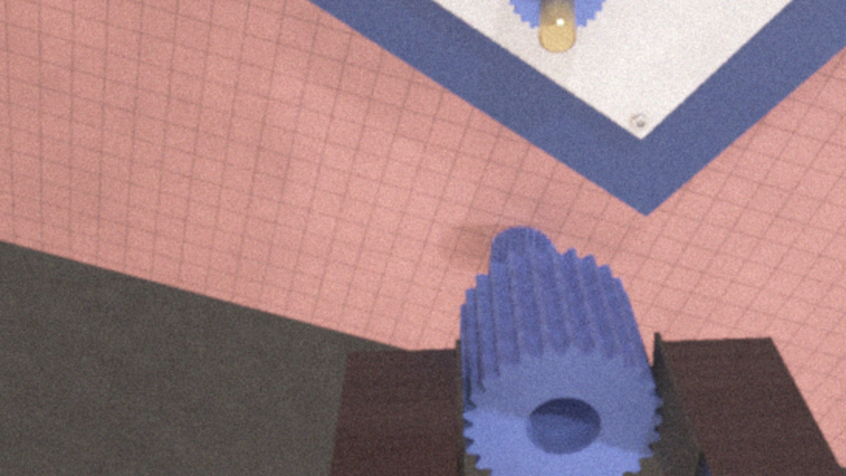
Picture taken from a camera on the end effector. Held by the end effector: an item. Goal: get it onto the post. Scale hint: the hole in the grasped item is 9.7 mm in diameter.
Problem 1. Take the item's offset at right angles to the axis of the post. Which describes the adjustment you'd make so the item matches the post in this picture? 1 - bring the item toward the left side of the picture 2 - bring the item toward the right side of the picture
2
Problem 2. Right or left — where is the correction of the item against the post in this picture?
Right
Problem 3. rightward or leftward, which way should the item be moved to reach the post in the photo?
rightward
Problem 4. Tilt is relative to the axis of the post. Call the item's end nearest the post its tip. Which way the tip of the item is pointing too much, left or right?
It points too much to the left.
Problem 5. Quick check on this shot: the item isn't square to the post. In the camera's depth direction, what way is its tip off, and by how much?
Away from the camera, 9°
